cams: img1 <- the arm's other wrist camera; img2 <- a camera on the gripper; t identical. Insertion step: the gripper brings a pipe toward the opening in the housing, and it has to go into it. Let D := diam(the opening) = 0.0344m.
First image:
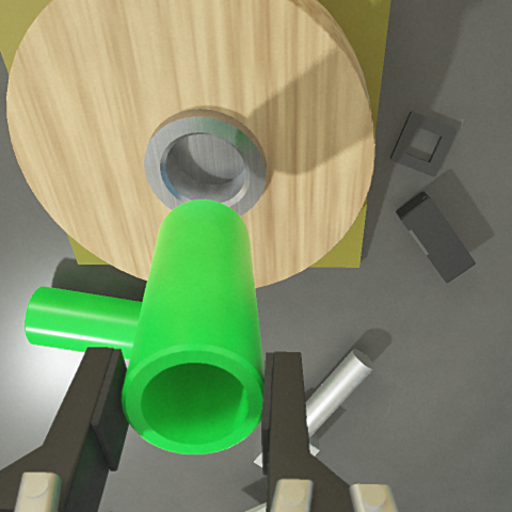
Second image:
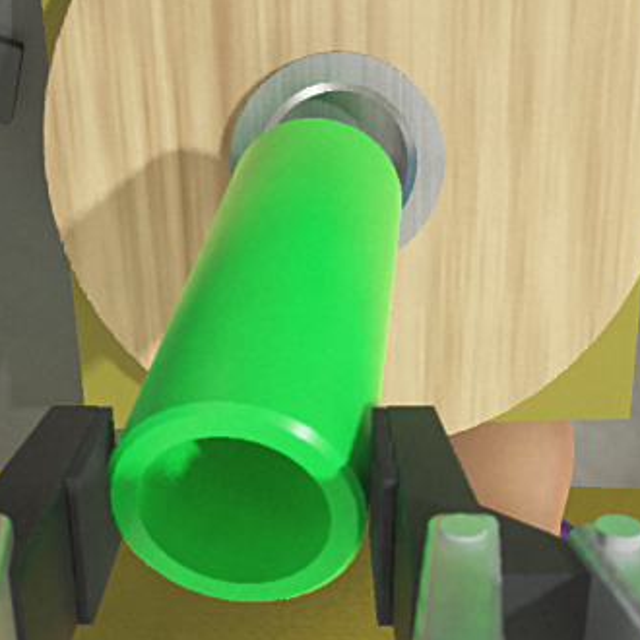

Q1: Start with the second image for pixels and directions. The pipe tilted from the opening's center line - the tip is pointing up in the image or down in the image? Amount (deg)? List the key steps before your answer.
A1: Tip at (316, 200)
50 mm back along its center line: (280, 336)
If it were straight, that would be at (316, 260)
The difference has a component of 79.9 px down in the image
At about 6.17 px/mm, that's 79.9 / 6.17 = 12.9 mm
Its back end leans asin(12.9 / 50) = 15° that way, so its tip points up in the image
Answer: up, 15°

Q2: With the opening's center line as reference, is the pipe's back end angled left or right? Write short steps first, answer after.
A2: Tip at (316, 200)
50 mm back along its center line: (280, 336)
If it were straight, that would be at (316, 260)
The difference has a component of 36.7 px left
At about 6.39 px/mm, that's 36.7 / 6.39 = 5.7 mm
Its back end leans asin(5.7 / 50) = 7° that way, so its tip points right
Answer: left

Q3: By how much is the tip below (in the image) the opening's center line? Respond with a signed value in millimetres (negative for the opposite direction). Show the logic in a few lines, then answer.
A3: Tip at (316, 200), opening at (337, 165)
Gap along the axis ≈ 46.2 mm
Pushed straight in, it lands at (315, 165)
Its miss has a component of 0.3 px down in the image
Scale that way ≈ 4.21 px/mm
Offset = 0.3 / 4.21 = 0.1 mm
Answer: +0.1
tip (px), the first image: (204, 243)
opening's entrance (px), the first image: (205, 173)
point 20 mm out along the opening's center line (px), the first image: (199, 201)
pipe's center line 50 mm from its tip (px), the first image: (200, 313)
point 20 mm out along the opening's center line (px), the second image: (339, 178)
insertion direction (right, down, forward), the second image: [0.02, -0.35, 0.94]
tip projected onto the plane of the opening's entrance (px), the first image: (217, 174)
